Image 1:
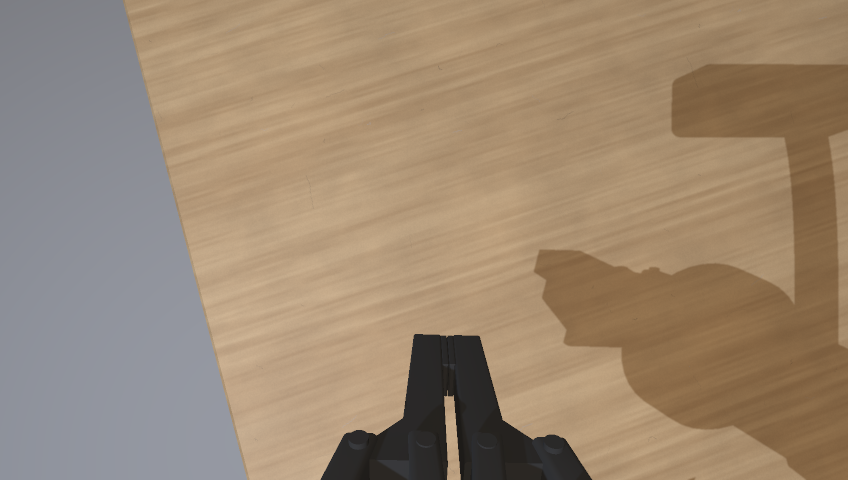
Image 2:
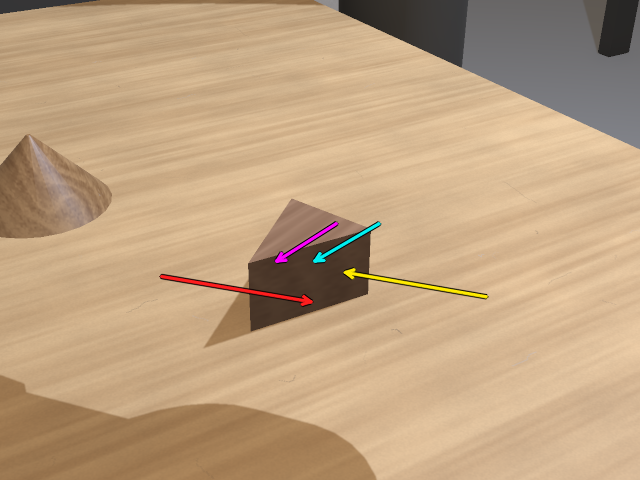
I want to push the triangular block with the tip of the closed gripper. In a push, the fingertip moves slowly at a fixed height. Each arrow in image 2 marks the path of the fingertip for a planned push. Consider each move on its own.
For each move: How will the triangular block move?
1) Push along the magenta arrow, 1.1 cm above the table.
It slides, and turns counterclockwise by about 55° (seen from above).
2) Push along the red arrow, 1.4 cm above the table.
It slides, and turns counterclockwise by about 65° (seen from above).
